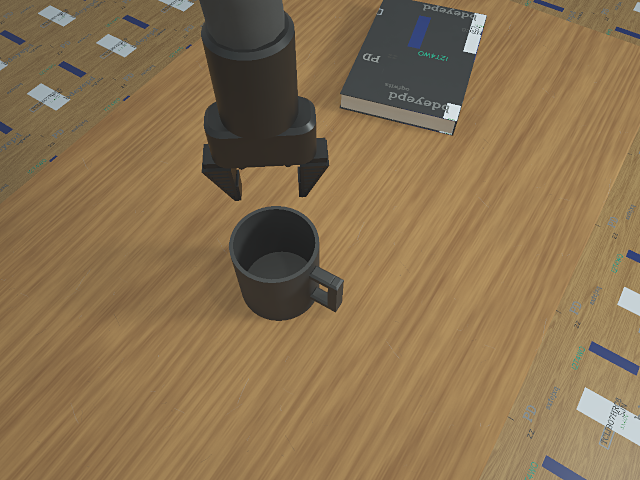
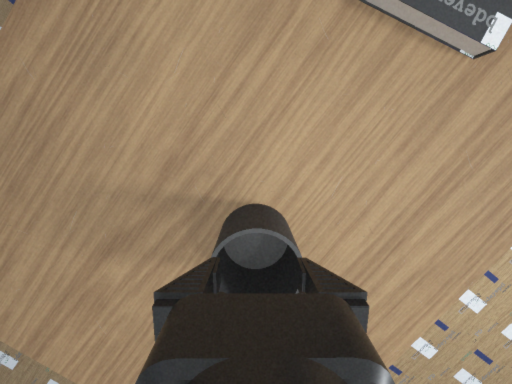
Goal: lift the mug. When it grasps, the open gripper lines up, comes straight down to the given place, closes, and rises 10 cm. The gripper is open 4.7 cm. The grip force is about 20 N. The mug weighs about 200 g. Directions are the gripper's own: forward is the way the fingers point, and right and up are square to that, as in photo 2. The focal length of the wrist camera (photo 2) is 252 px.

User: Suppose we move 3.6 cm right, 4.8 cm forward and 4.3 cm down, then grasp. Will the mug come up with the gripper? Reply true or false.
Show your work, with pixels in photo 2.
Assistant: Open fingertips: (270, 288) and (326, 288)
Their height above the table: 7.1 cm
Way in: clear.
The fingers overlap it by 0.9 cm from their tips.
Width at the pads: 1.1 cm
Once gripped, the pads press on it about 10° from head-on.
Weight: about 200 g
Center of mass: (260, 253), 3.1 cm horizontally from the middle of where it's gripped
The pads can hold that.
Answer: true
